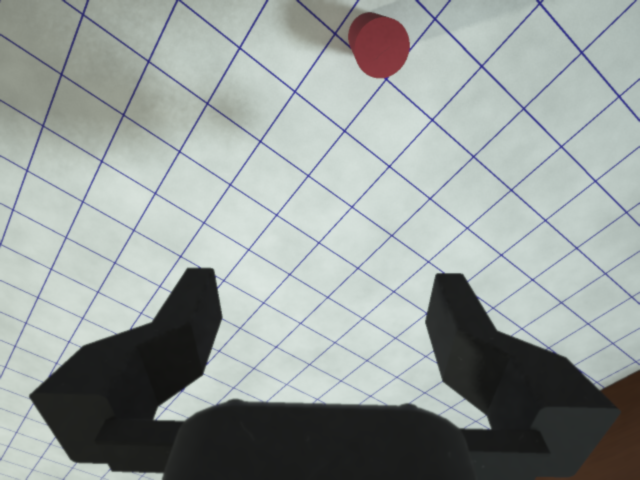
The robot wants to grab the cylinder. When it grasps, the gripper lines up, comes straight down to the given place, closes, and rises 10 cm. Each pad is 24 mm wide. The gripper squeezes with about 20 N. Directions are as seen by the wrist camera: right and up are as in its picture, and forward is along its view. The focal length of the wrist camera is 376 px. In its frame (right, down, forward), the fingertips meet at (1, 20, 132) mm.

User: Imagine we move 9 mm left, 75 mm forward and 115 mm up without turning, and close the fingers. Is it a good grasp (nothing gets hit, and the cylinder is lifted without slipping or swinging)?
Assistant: No

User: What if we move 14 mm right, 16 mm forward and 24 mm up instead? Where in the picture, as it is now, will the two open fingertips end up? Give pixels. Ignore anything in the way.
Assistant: (264, 227) and (453, 231)

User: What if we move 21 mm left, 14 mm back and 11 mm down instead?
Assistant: (141, 334) and (376, 340)

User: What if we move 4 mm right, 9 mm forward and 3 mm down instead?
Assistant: (236, 299) and (433, 304)

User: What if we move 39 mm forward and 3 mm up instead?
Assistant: (241, 275) and (404, 279)
